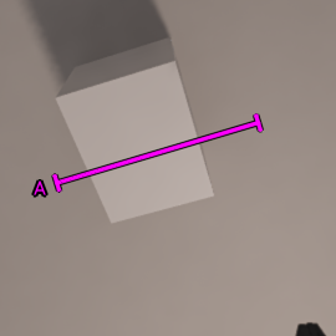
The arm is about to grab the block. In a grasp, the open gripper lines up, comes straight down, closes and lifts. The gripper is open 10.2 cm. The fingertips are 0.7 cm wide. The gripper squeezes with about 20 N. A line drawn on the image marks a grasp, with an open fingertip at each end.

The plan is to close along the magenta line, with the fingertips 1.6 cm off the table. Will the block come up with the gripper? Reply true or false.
true
